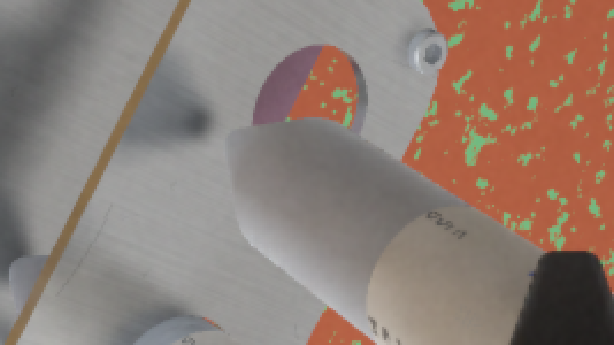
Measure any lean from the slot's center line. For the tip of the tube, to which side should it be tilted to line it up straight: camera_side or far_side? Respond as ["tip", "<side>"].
["tip", "camera_side"]
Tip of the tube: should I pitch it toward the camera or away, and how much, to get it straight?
Toward, 6°
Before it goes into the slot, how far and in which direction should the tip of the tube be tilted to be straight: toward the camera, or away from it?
6° toward the camera
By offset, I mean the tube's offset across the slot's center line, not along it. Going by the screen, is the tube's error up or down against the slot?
The error is down on the screen.
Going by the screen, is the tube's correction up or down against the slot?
The correction is up on the screen.
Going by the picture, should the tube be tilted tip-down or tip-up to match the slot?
tip-down
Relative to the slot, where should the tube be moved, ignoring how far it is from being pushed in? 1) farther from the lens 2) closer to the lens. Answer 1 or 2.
1
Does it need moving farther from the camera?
Yes.
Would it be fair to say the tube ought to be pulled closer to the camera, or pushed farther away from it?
pushed
